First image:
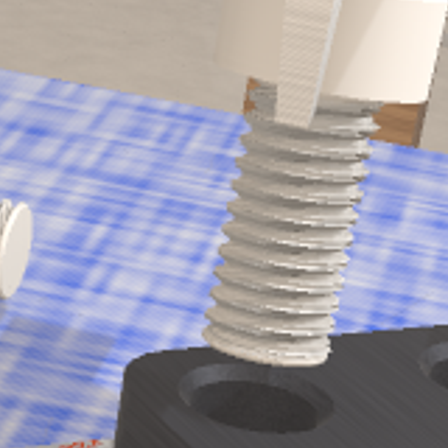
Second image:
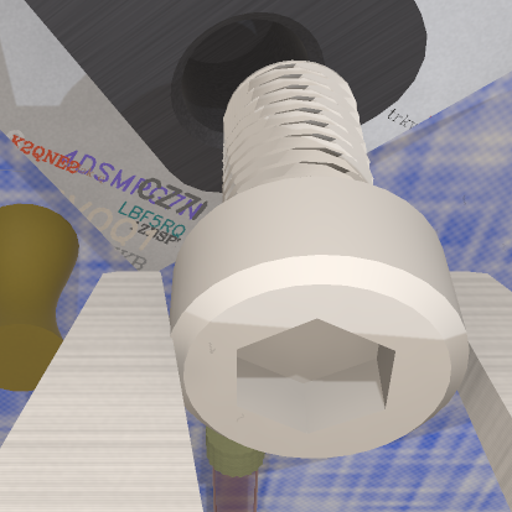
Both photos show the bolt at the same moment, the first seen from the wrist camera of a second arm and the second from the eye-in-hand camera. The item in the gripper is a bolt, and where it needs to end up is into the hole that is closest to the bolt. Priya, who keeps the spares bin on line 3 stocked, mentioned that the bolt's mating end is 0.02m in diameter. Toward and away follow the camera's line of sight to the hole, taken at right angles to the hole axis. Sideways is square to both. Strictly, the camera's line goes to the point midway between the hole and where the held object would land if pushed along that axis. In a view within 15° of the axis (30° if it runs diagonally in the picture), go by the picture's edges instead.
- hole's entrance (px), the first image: [256, 397]
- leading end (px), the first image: [263, 348]
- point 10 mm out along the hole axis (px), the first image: [267, 337]
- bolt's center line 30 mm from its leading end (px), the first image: [305, 145]
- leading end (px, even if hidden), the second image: [288, 117]
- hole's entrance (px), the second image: [246, 85]
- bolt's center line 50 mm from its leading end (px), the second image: [309, 348]
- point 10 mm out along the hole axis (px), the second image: [258, 118]
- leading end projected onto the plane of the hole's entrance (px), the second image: [275, 84]
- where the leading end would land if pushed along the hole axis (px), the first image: [252, 409]

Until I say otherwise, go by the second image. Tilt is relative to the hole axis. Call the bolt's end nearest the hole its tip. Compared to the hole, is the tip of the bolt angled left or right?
Right.

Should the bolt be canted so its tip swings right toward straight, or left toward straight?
Left

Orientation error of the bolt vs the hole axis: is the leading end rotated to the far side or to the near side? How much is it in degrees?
far side, 4.9°
